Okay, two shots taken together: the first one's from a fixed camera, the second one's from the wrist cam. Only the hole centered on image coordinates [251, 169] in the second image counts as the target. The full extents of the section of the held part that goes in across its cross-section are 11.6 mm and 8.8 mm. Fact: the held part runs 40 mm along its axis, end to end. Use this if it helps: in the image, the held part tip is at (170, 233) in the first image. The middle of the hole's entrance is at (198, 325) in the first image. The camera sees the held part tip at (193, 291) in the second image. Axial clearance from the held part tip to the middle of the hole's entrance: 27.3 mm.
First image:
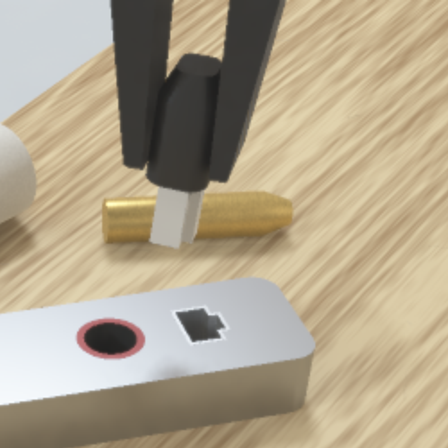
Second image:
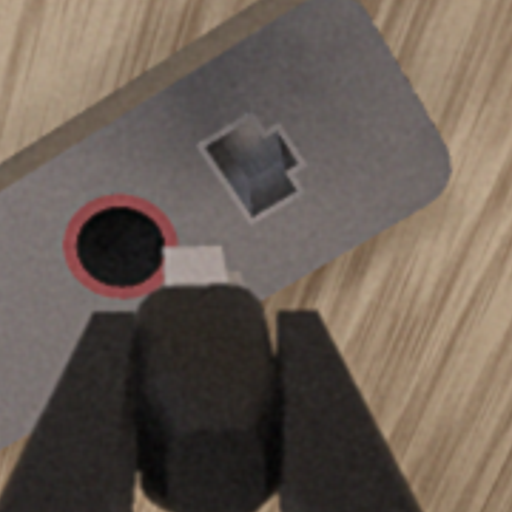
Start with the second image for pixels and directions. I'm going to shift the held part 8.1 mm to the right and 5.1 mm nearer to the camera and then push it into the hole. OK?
No. Tilt the held part's back end 3° to the left, pivoting on its tip. Twist it 33° anticlockwise, as seen from its back end. Then make that move, and push it straight in.
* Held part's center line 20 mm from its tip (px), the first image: (183, 153)
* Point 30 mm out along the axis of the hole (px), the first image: (211, 216)
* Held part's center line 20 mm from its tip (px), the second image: (202, 369)
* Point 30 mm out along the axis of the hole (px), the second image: (261, 258)
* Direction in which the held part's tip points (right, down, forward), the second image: [-0.07, -0.38, 0.92]
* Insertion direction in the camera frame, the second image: [-0.01, -0.41, 0.91]
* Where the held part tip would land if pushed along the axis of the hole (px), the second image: (194, 206)
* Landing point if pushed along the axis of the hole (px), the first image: (159, 332)
